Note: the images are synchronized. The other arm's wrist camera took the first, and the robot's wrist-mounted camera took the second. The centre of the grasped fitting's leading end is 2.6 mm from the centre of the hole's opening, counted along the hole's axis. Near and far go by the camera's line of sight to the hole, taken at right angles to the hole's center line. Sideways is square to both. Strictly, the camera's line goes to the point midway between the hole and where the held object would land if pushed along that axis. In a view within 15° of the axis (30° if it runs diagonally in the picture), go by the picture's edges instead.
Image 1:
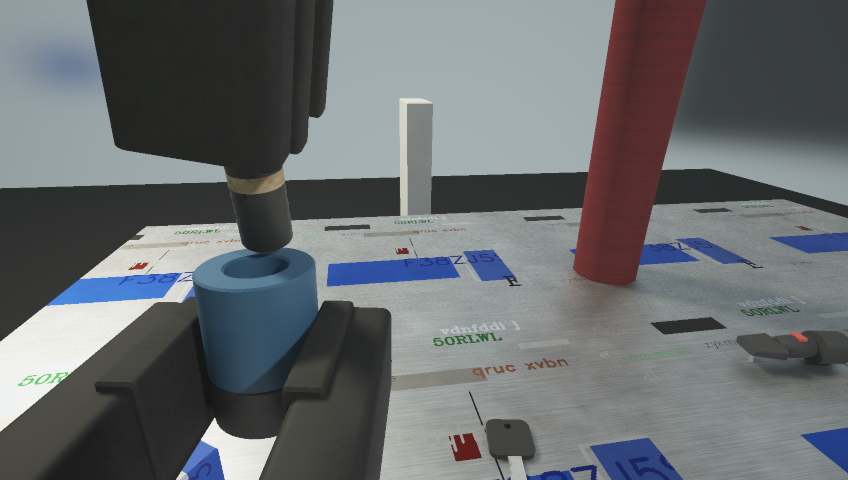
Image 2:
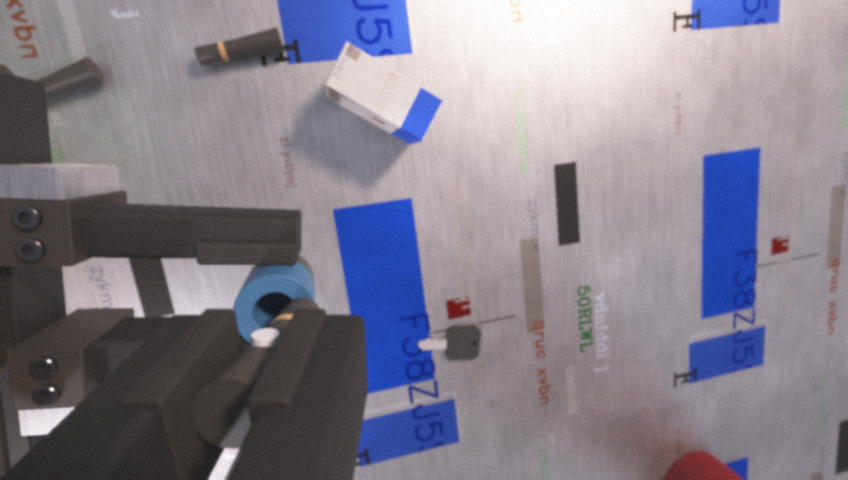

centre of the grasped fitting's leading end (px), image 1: [268, 239]
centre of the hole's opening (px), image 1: [256, 265]
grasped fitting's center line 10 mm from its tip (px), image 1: [259, 194]
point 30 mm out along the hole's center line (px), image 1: [237, 96]
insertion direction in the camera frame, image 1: [-0.03, 0.95, 0.32]
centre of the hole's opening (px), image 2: [274, 312]
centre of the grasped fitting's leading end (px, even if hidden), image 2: [303, 314]
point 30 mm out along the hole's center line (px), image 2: [263, 364]
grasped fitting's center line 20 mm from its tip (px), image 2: [279, 346]
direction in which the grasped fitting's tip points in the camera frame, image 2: [-0.01, -0.20, 0.98]
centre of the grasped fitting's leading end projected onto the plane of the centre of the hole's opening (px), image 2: [303, 310]
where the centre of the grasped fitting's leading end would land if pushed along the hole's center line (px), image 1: [269, 251]
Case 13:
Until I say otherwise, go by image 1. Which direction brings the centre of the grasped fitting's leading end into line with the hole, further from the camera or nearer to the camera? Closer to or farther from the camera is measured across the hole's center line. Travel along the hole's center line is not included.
nearer
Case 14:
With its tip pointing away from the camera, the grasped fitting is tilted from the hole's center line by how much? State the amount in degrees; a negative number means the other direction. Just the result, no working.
13
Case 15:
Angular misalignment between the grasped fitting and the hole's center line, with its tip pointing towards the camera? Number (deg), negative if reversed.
-13
